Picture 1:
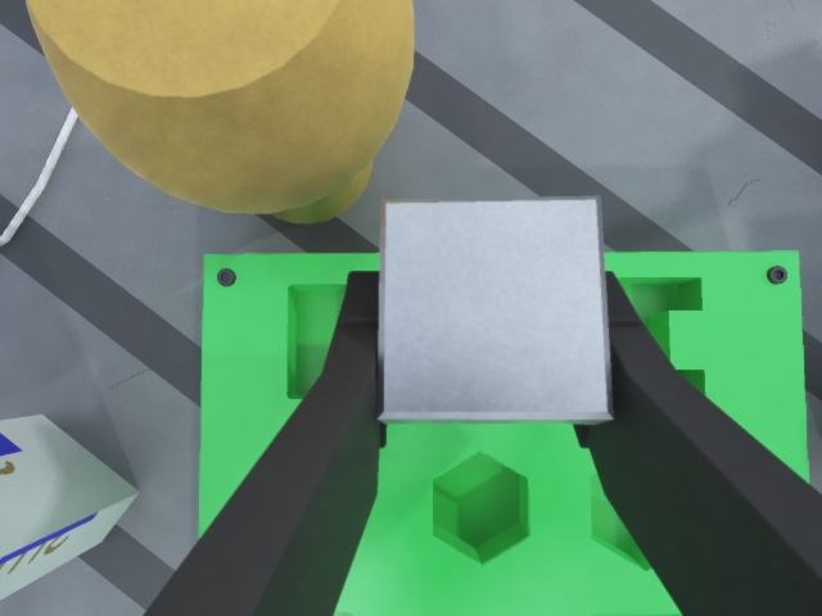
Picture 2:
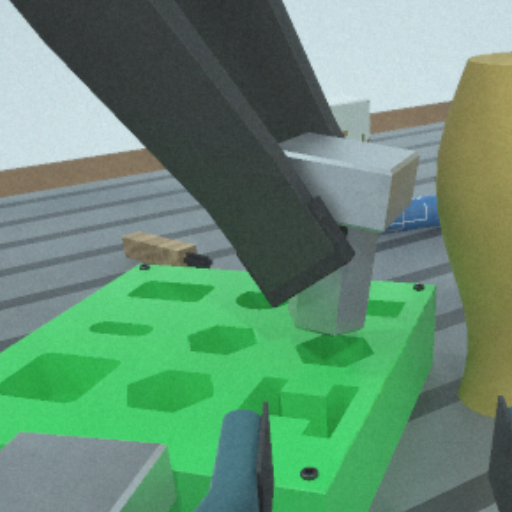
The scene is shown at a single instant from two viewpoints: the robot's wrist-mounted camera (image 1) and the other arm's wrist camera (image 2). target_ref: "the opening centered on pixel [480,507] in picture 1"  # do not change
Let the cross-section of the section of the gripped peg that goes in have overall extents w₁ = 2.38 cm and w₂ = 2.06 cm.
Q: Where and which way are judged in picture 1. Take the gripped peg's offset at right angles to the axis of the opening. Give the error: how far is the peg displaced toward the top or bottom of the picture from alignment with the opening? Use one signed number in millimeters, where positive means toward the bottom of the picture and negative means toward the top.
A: -33.8 mm

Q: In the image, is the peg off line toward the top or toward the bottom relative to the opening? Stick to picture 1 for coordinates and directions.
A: Toward the top

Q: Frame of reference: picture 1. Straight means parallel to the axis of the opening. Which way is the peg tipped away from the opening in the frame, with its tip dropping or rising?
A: dropping

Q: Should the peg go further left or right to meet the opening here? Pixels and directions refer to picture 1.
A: right

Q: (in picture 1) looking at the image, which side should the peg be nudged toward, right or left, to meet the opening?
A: right

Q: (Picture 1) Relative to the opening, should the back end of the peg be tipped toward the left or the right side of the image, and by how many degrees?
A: Toward the right side, 3 degrees

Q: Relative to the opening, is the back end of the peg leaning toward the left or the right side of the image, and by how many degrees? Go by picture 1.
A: Toward the left side, 3 degrees

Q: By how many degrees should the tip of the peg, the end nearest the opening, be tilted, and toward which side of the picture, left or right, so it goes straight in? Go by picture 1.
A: 3° to the left
